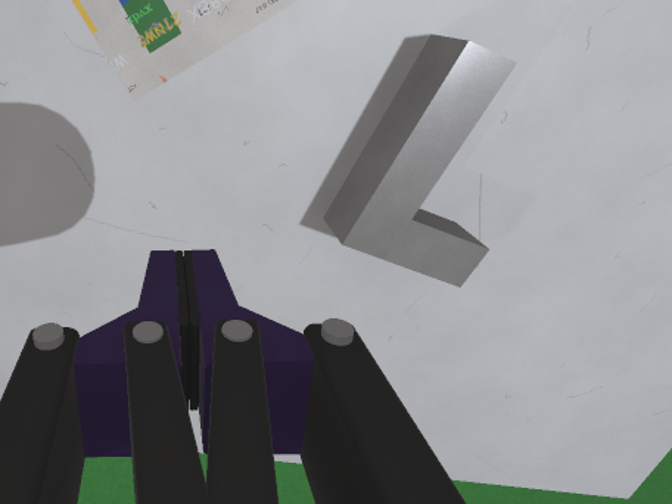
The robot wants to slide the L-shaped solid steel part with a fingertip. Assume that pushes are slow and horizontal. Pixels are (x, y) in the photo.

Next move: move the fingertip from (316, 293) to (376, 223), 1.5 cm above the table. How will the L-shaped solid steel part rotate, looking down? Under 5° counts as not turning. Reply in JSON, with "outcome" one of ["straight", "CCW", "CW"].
{"outcome": "straight"}
